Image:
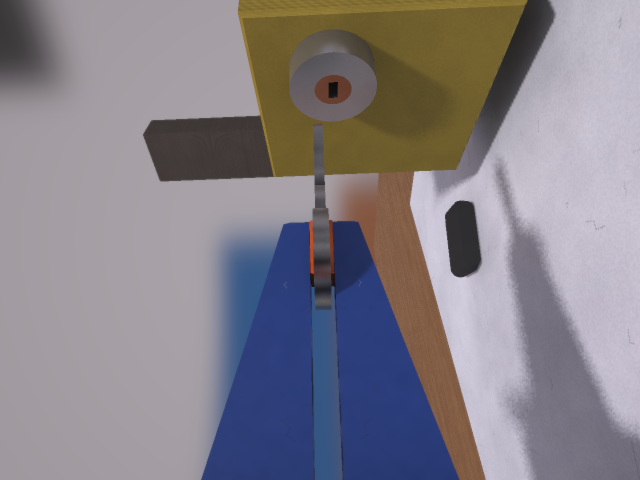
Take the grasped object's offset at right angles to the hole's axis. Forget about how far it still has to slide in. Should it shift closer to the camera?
No
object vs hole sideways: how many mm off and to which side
5.2 mm, left
